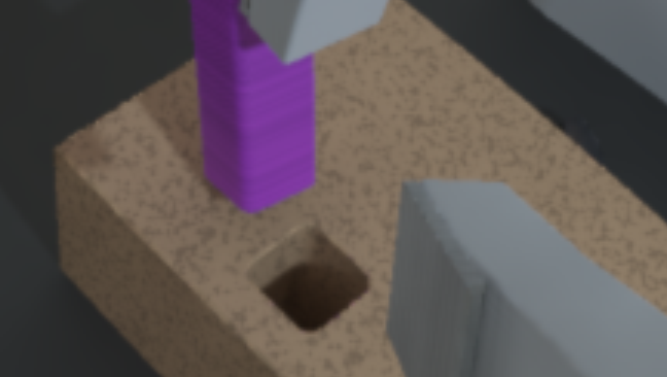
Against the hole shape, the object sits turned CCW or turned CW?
CW

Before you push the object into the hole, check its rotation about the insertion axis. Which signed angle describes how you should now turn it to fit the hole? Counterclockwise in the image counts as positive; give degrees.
+9°

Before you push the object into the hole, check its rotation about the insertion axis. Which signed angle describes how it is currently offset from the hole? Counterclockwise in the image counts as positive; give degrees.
-9°

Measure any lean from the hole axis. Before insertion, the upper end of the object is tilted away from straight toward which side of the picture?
Left

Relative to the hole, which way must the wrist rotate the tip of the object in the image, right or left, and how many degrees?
Left, 11 degrees

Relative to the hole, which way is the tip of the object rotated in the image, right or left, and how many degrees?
Right, 11 degrees

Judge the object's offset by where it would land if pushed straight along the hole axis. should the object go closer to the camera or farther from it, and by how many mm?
closer to the camera, 14.0 mm

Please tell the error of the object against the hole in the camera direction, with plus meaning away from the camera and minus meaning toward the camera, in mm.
+14.0 mm

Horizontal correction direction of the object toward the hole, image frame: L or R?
R

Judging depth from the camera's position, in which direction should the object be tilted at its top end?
Toward the camera's position

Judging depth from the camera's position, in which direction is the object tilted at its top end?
Away from the camera's position

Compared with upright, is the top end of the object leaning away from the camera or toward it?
away
